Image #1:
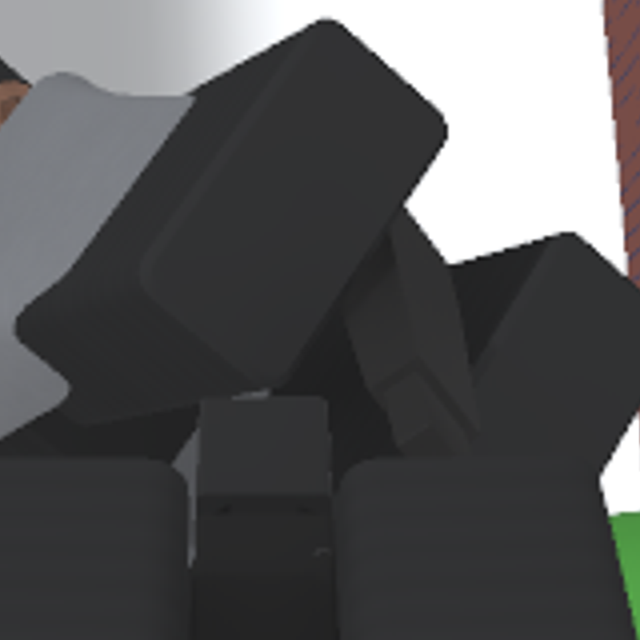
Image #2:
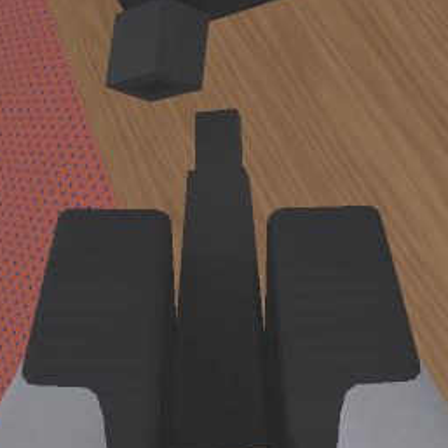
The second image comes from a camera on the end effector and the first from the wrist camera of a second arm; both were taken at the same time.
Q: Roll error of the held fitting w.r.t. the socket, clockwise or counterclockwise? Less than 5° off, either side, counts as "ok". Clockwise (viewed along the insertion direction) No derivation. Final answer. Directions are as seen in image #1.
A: Clockwise

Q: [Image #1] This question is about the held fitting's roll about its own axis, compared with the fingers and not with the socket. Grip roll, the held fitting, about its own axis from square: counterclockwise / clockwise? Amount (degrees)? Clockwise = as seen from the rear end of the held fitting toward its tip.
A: Counterclockwise, 11.7°

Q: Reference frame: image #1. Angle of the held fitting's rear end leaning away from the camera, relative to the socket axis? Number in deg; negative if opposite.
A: 10.4

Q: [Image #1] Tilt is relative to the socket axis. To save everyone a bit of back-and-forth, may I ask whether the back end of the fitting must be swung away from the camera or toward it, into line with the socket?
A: Toward

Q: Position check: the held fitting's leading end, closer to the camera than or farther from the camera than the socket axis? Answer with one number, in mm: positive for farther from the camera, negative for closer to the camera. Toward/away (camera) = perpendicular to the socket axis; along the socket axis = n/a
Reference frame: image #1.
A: 1

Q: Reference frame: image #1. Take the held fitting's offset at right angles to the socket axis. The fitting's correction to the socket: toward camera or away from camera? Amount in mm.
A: Toward camera, 1 mm.
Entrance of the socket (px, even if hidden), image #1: (263, 469)
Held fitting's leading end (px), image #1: (438, 467)
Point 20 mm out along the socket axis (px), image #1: (262, 243)
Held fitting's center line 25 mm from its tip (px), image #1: (389, 274)
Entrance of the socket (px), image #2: (152, 87)
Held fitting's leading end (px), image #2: (218, 114)
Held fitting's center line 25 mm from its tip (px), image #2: (221, 382)
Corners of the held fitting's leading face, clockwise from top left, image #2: (195, 112), (237, 108), (241, 115), (199, 119)
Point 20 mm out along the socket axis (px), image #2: (125, 313)
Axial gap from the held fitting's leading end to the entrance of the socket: 0 mm
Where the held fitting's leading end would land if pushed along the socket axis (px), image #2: (218, 109)
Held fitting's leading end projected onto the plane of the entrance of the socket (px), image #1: (439, 473)
